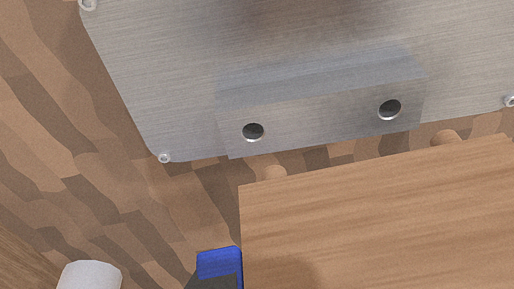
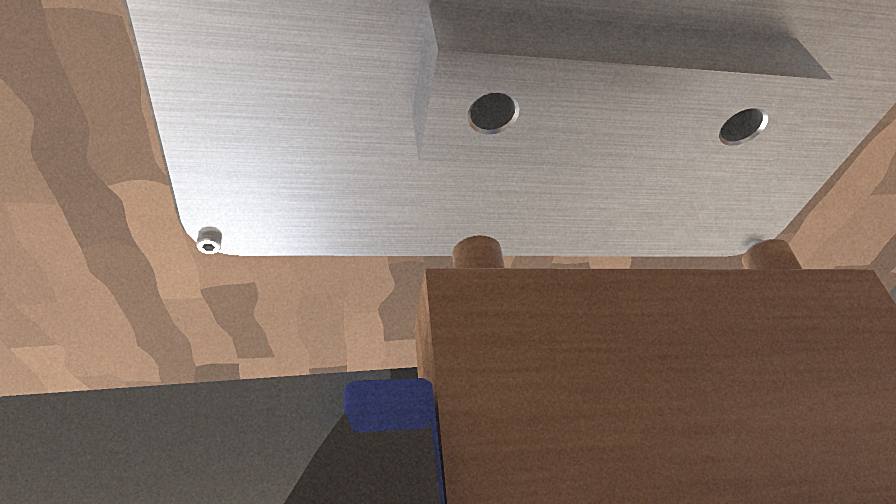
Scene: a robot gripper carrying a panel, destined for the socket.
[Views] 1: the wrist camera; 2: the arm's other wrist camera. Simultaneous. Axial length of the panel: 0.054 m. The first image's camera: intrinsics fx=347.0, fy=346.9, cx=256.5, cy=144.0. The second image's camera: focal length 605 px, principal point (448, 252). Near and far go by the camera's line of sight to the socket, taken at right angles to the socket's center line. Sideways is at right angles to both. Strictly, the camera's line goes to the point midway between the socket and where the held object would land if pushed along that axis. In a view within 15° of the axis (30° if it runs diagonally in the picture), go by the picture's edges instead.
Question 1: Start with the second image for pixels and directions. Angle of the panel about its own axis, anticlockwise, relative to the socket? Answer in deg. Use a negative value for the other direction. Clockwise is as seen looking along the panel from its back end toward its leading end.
2

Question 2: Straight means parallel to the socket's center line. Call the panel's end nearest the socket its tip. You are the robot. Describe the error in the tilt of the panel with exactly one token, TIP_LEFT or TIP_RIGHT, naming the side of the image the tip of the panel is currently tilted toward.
TIP_RIGHT

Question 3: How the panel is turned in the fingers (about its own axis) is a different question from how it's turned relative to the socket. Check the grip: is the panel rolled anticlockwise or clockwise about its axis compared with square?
clockwise

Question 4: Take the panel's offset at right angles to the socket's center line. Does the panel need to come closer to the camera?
Yes.

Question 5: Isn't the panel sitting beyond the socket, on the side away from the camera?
Yes
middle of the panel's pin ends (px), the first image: (356, 155)
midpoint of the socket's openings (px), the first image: (320, 121)
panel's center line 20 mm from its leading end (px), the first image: (382, 214)
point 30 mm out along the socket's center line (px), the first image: (342, 189)
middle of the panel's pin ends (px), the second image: (625, 249)
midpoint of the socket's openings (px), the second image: (624, 121)
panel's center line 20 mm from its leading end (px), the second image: (668, 368)
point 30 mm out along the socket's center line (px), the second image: (691, 258)
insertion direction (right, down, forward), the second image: [-0.13, -0.77, 0.62]
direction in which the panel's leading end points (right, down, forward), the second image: [-0.10, -0.78, 0.61]
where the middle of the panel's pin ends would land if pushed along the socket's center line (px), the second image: (583, 145)
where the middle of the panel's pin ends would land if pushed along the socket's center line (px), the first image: (336, 104)

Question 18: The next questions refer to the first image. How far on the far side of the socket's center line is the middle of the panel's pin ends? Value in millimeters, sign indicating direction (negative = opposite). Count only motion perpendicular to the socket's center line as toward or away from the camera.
-4

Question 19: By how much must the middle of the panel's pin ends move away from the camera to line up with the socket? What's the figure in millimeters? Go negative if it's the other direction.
4
